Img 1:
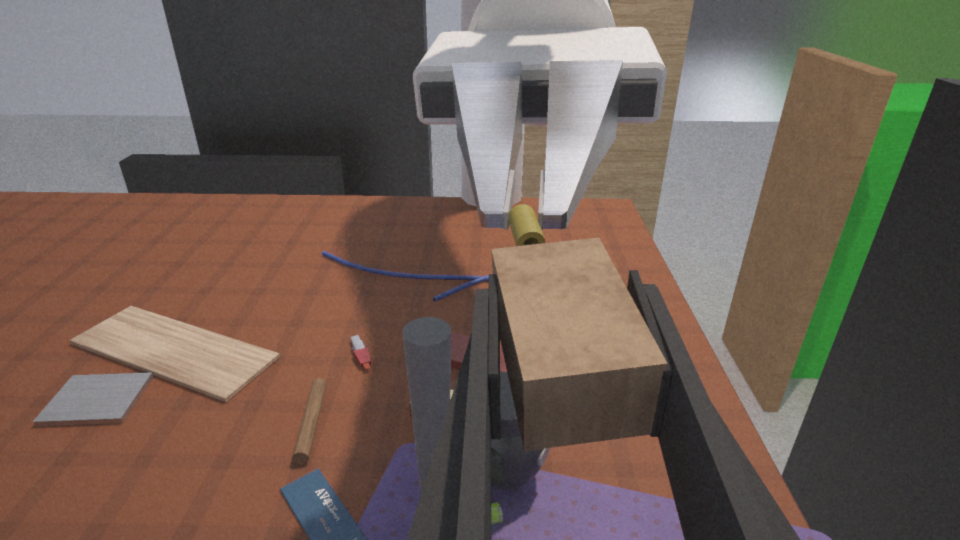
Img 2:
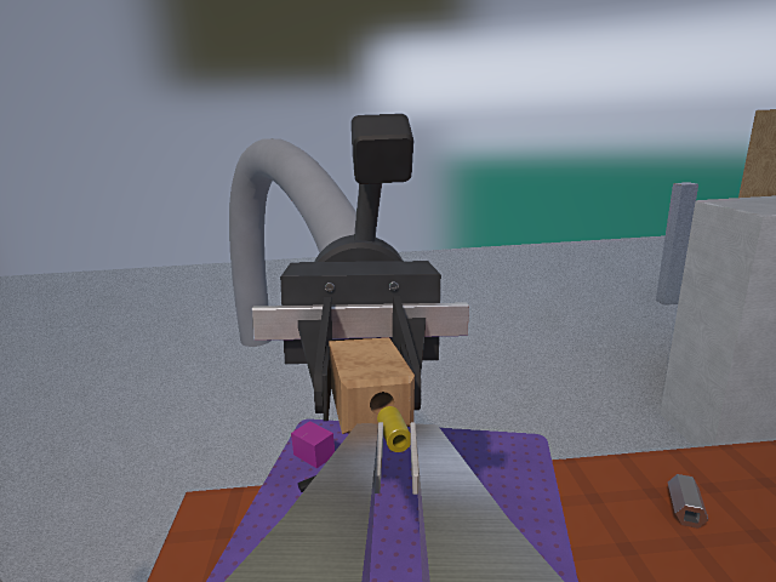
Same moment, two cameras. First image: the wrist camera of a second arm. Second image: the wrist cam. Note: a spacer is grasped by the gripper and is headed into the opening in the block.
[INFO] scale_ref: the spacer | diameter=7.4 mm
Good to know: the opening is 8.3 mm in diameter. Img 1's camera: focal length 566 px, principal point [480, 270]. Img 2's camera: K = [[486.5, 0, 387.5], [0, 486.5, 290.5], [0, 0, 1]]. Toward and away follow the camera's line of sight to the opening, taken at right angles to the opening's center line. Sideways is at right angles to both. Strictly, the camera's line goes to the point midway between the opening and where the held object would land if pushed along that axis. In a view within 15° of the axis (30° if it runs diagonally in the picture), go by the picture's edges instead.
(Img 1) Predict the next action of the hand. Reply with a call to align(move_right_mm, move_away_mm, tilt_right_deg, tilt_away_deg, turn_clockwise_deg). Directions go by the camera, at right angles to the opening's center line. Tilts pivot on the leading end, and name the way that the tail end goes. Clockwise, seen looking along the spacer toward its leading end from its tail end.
align(0.0, 0.3, 0, 0, 0)
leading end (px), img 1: [531, 244]
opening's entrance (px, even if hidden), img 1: [539, 268]
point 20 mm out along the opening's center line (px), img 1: [524, 225]
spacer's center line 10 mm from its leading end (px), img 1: [523, 224]
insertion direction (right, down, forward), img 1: [0.12, 0.58, -0.81]
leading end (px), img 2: [388, 417]
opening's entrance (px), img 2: [382, 403]
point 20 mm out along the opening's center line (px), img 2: [395, 434]
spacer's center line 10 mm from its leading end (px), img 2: [396, 433]
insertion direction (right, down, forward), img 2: [-0.21, -0.22, 0.95]
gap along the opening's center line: 10.2 mm
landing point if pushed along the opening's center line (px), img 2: [382, 402]
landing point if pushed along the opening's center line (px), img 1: [539, 267]
